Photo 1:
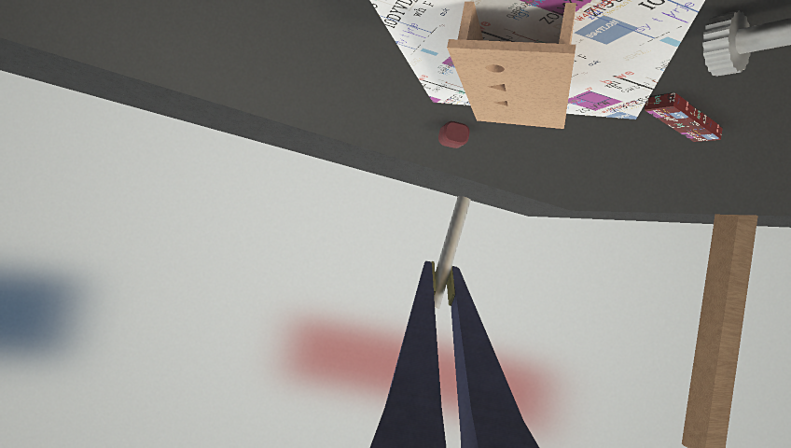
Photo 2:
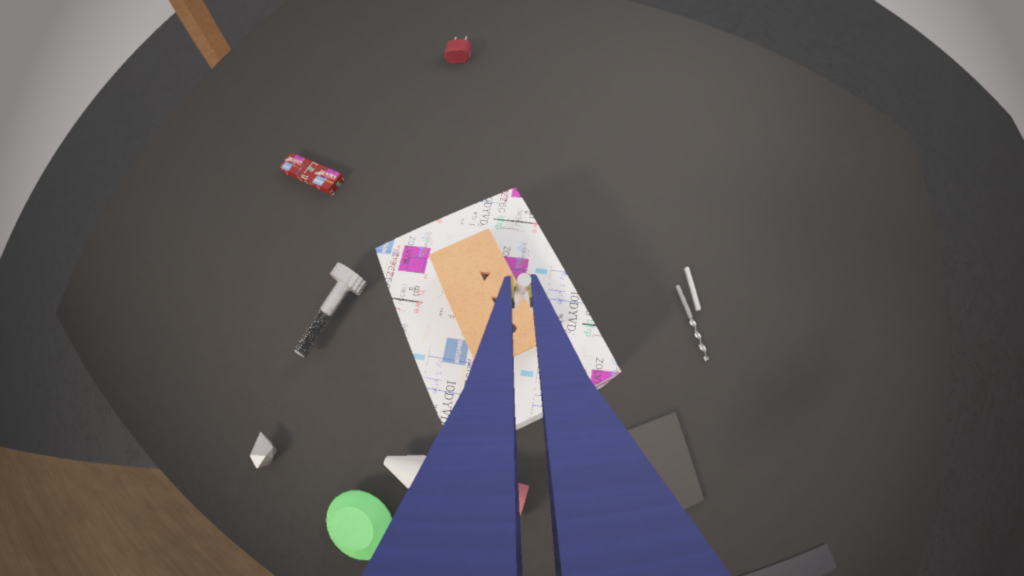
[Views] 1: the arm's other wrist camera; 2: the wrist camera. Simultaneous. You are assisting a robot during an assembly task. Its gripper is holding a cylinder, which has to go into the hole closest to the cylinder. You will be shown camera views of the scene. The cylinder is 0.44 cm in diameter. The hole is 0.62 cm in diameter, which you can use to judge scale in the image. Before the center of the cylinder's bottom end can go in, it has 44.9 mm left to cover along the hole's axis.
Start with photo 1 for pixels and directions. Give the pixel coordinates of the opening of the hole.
(495, 68)

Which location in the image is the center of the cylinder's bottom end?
(464, 198)

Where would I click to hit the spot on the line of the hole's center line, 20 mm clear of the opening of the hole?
(484, 127)

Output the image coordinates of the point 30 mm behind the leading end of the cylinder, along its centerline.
(437, 289)

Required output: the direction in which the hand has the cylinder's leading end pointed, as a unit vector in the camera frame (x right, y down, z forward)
[0.30, -0.93, 0.21]

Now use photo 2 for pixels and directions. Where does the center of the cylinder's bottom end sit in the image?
(513, 303)

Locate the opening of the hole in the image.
(510, 327)

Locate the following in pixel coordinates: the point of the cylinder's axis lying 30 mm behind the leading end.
(522, 284)

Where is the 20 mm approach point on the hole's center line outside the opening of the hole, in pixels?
(508, 315)

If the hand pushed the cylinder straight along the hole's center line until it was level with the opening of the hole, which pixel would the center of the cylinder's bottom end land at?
(517, 333)

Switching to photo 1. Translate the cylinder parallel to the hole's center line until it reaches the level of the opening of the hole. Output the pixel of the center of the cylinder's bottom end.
(488, 63)

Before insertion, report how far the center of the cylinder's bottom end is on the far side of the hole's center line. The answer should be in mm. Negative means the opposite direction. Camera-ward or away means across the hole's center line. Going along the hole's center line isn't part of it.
-3.6

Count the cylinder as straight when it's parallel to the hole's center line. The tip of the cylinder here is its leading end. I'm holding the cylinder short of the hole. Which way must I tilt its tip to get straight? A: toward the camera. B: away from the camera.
A

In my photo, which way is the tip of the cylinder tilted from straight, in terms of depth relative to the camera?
Away from the camera

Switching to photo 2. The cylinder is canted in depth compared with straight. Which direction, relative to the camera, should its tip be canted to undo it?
Toward the camera

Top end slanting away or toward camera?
toward
